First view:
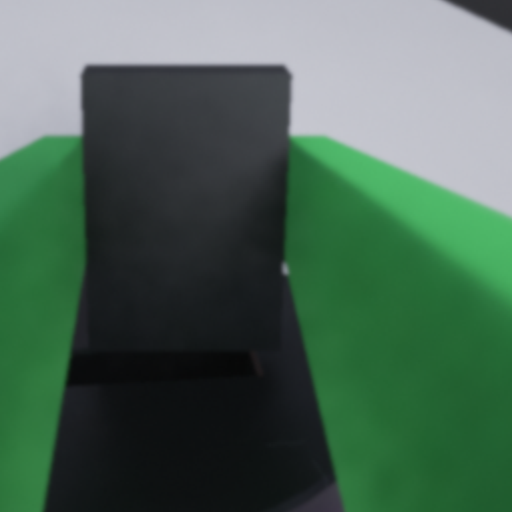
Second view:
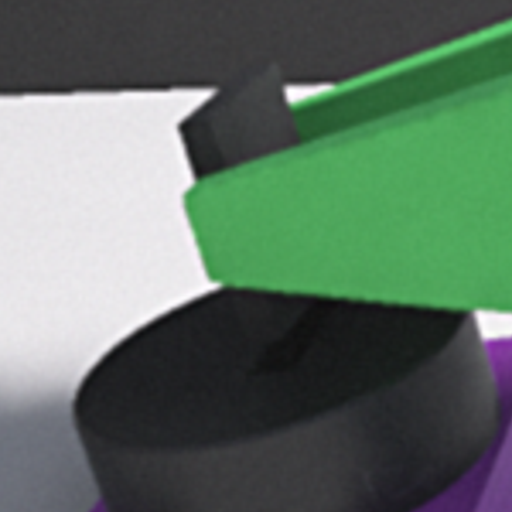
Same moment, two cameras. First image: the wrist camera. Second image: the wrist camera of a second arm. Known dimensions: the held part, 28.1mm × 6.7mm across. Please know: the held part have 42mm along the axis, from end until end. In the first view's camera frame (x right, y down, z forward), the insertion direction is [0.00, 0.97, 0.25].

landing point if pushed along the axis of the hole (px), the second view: (299, 322)
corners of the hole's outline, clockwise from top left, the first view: (58, 351), (248, 341), (259, 373), (54, 384)
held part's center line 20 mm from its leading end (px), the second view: (263, 205)

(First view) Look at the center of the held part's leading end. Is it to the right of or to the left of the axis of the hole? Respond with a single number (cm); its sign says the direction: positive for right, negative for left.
+0.42

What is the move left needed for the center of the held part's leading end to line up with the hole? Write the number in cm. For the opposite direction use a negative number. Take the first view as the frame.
+0.42
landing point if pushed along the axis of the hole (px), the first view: (183, 357)
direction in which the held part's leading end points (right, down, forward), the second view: [0.26, 0.91, 0.33]
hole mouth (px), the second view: (296, 332)
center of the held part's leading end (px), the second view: (295, 306)
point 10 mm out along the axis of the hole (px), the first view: (155, 302)

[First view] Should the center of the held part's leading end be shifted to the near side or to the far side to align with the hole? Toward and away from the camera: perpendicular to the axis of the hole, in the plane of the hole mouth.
near side

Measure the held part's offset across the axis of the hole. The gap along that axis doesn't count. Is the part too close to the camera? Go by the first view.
No.
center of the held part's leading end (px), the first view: (184, 339)
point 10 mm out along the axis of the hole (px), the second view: (281, 282)
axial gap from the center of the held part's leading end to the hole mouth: 0.32 cm
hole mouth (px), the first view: (156, 362)

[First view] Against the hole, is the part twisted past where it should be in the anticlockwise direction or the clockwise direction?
clockwise
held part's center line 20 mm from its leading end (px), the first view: (184, 216)

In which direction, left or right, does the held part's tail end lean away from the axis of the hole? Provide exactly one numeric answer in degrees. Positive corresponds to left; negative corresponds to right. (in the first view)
0
